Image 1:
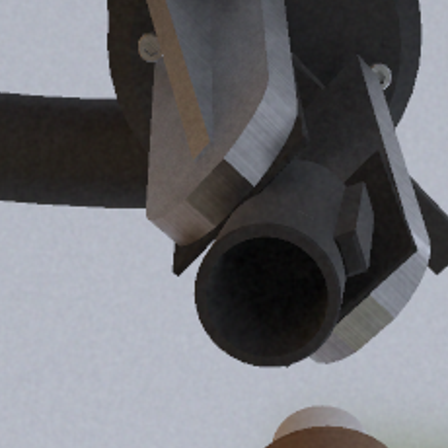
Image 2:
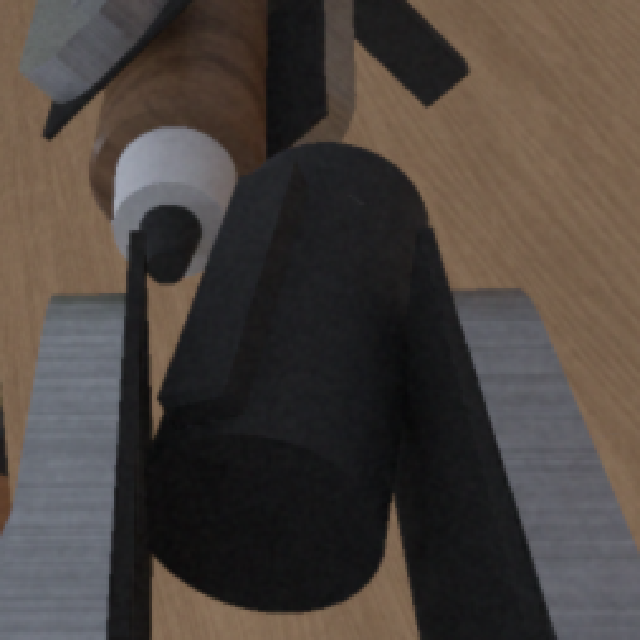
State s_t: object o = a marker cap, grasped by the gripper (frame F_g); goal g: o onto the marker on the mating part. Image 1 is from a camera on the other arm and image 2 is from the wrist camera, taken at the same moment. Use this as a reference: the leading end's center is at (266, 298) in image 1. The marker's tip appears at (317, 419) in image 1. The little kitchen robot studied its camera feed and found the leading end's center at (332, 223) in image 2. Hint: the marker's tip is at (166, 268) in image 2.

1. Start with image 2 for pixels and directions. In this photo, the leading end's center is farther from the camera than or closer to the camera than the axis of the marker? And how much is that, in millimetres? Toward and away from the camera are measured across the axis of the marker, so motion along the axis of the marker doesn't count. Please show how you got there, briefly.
Image 2: leading end at (332, 223), marker at (166, 268)
Image 1: leading end at (266, 298), marker at (317, 419)
Let g be the gap along the axis, d the offset away from image 2's camera, and s the offset to the right in image 2
s ≈ 13.5 mm
In image 2 it looks -5.1 mm out along the axis: 0.59 g + 0.81 d - 0.09 s = -5.1
In image 1 it looks 12.7 mm out along the axis: 0.53 g - 0.55 d + 0.65 s = 12.7
Solving: g = 1.4 mm, d = -5.8 mm
Answer: Closer, 5.8 mm

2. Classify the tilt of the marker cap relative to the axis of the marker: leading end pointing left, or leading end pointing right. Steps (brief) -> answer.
Leading end at (332, 223)
30 mm back along its center line: (266, 488)
If it were straight, that would be at (350, 495)
The difference has a component of 83.8 px left
At about 16.34 px/mm, that's 83.8 / 16.34 = 5.1 mm
Its tail end leans asin(5.1 / 30) = 10° that way, so its leading end points right
Answer: Right
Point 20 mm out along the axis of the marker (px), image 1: (311, 335)
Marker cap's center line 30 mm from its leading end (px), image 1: (294, 226)
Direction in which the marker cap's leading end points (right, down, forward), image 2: [0.23, -0.60, 0.76]
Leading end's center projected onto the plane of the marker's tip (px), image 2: (331, 214)
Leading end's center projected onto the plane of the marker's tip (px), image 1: (266, 304)

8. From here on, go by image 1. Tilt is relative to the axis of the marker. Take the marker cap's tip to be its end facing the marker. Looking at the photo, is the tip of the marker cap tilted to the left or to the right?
To the left.

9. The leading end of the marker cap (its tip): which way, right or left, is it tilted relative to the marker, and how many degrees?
Left, 7°
